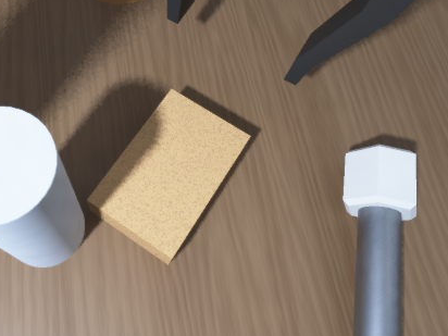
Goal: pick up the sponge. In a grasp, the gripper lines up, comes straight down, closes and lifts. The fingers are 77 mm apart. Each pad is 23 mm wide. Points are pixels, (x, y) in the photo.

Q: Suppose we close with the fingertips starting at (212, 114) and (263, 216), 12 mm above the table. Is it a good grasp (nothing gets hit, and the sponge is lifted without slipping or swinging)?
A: No.
